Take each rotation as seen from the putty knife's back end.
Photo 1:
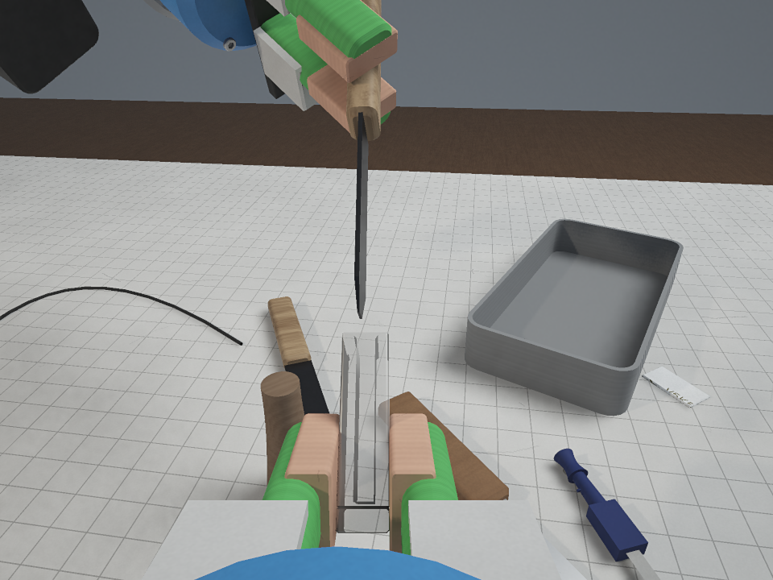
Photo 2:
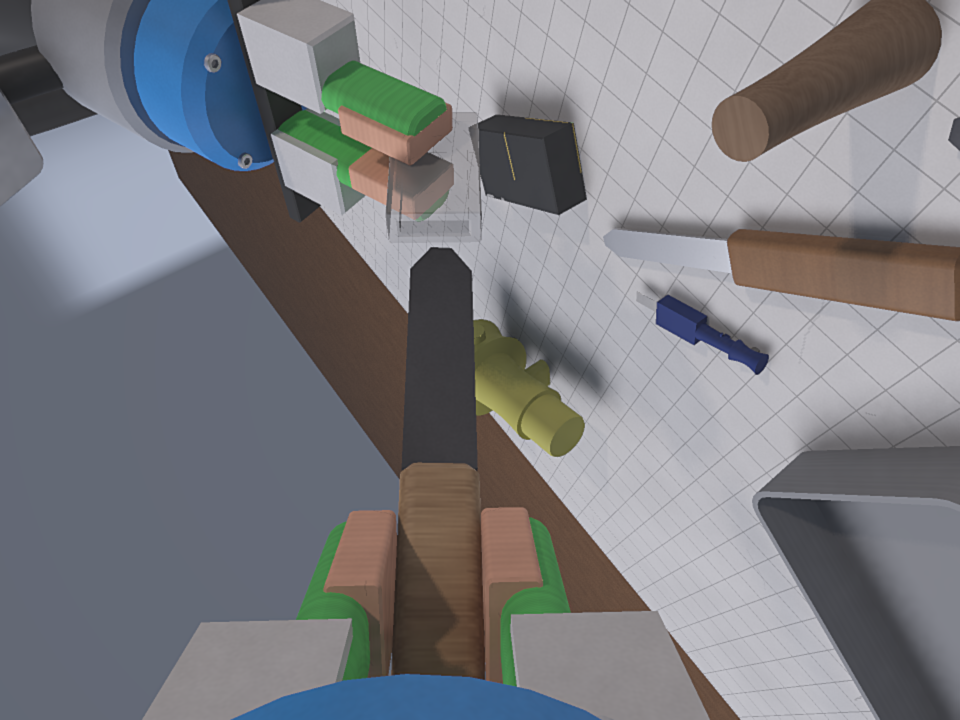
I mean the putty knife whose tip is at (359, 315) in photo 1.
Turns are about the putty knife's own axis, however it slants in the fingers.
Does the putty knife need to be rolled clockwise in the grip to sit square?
No
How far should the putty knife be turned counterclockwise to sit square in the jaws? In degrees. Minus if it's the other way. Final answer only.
4.5
